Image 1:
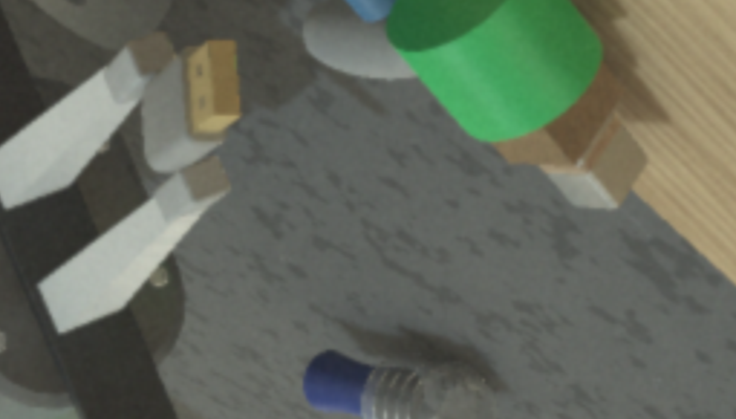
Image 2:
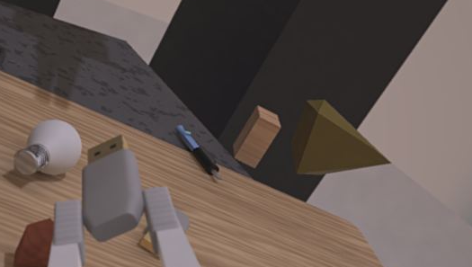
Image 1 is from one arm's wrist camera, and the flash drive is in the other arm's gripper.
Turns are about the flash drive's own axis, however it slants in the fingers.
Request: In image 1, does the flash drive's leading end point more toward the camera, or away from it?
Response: toward
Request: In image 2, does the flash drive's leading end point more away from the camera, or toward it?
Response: away
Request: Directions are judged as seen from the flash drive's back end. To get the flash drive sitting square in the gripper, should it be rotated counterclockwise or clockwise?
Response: clockwise
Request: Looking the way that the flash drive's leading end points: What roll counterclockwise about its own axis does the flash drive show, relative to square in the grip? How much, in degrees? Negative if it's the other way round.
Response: 19
